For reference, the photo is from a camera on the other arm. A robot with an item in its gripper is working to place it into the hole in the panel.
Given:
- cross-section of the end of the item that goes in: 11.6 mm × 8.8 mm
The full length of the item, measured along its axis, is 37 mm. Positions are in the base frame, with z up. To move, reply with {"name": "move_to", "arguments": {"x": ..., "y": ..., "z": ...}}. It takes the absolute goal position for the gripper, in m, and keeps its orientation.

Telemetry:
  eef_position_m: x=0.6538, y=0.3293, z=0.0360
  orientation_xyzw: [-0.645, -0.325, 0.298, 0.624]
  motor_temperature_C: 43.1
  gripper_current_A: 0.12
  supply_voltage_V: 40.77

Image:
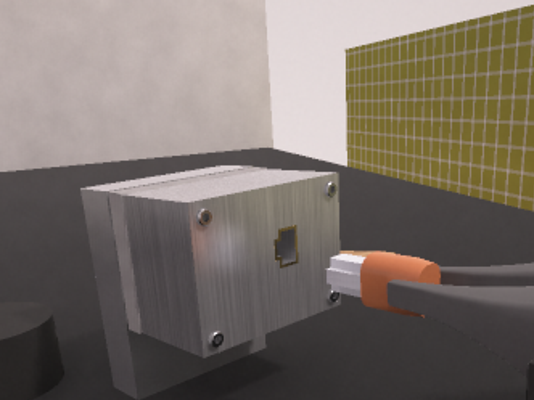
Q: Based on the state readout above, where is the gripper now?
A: x=0.6538, y=0.3293, z=0.0360
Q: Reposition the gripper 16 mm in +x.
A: {"name": "move_to", "arguments": {"x": 0.6698, "y": 0.3293, "z": 0.0360}}
